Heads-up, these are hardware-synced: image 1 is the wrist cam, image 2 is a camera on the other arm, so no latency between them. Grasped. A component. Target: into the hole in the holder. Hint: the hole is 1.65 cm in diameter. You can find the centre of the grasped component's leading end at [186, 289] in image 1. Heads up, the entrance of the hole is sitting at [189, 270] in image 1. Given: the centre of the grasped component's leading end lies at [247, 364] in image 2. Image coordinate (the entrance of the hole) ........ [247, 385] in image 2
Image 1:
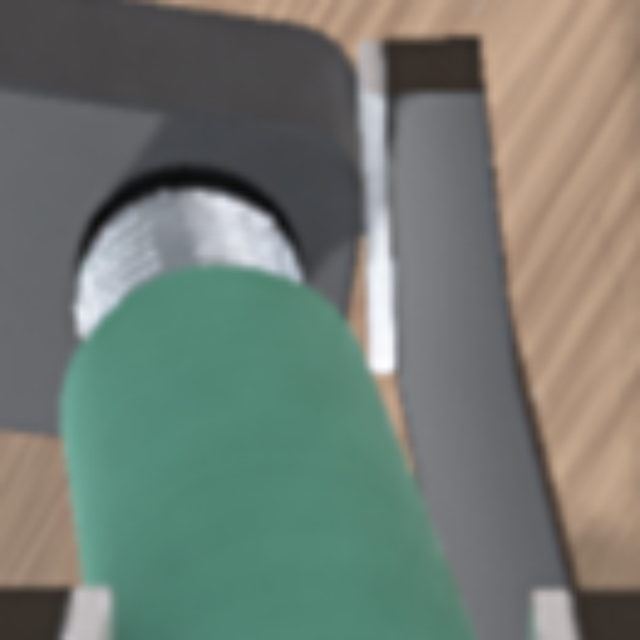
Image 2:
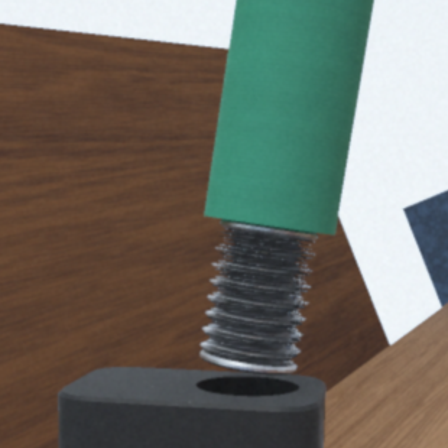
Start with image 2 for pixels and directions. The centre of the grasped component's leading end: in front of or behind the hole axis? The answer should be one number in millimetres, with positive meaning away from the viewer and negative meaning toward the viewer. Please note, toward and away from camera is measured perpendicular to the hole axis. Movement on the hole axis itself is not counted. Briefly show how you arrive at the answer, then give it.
Image 2: leading end at [247, 364], hole at [247, 385]
Image 1: leading end at [186, 289], hole at [189, 270]
Let g be the gap along the axis, d the offset away from image 2's camera, and s the offset to the right in image 2
s ≈ -0.1 mm
In image 2 it looks 3.4 mm out along the axis: 0.98 g + 0.19 d = 3.4
In image 1 it looks 1.4 mm out along the axis: 0.36 g - 0.93 d - 0.09 s = 1.4
Solving: g = 3.5 mm, d = -0.1 mm
Answer: -0.1

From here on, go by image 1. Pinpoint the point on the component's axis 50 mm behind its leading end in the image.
[269, 605]

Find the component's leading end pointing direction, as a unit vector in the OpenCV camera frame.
[-0.13, -0.34, 0.93]

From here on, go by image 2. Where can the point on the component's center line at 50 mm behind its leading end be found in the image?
[298, 41]

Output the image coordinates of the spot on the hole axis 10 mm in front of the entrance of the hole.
[248, 323]

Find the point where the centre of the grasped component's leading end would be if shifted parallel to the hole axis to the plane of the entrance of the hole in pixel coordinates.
[246, 385]

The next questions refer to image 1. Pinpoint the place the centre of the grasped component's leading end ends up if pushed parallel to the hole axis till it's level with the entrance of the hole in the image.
[188, 272]
